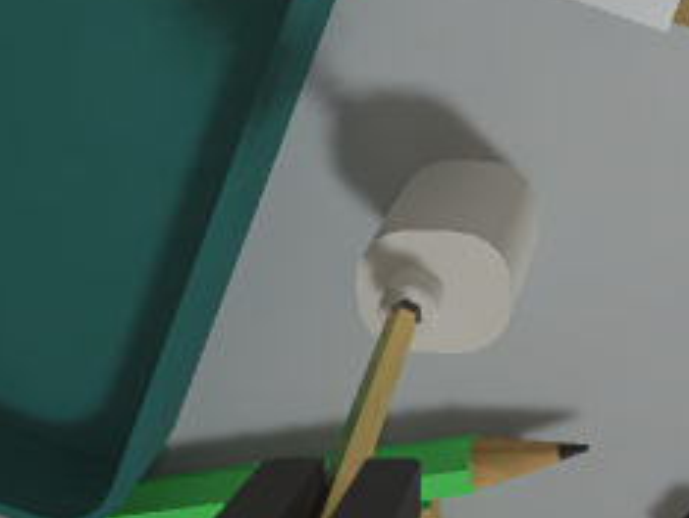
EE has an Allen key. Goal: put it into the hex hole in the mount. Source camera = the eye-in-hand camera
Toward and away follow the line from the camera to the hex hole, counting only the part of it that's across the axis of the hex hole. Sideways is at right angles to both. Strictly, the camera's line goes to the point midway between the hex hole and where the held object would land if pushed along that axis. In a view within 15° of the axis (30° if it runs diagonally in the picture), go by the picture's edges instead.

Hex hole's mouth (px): (406, 313)
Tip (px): (402, 320)
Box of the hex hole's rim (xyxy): [391, 298, 421, 328]
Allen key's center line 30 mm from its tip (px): (346, 471)
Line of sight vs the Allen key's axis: 38 degrees
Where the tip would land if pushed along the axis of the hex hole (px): (405, 313)
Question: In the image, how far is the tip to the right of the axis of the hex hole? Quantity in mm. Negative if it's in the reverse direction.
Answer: -0.2
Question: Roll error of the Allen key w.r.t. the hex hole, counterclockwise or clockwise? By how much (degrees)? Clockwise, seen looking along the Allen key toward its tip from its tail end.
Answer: Counterclockwise, 2 degrees
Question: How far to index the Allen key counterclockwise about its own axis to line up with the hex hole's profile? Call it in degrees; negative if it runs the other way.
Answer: -2
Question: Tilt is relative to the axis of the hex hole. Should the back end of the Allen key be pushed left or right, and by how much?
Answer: Left, 5°
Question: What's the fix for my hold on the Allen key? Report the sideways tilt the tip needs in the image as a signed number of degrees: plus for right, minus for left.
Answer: 5°
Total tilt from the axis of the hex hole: 5 degrees
